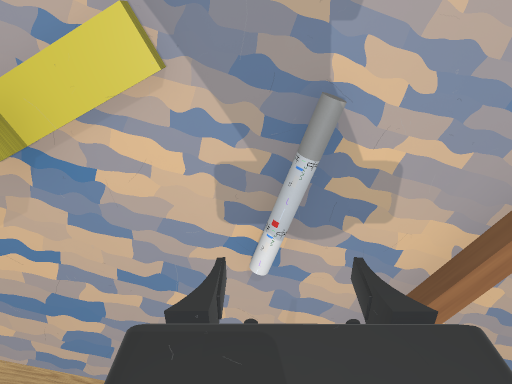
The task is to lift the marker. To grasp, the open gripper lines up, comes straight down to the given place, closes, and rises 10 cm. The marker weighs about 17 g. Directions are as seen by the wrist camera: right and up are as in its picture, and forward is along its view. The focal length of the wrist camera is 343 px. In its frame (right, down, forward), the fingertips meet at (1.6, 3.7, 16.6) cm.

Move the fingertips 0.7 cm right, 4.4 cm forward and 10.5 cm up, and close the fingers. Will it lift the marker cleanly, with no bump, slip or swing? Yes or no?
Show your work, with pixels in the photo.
Open fingertips: (244, 81) and (343, 80)
Their height above the table: 0.3 cm
Way in: clear.
The fingers overlap it by 1.0 cm from their tips.
They only catch its edge, so the first finger pushes it aside.
Answer: No

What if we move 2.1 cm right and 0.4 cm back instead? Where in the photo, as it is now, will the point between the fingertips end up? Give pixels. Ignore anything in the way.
(334, 269)

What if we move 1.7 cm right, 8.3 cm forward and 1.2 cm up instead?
(301, 226)

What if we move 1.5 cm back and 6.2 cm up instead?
(292, 135)

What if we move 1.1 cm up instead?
(288, 244)
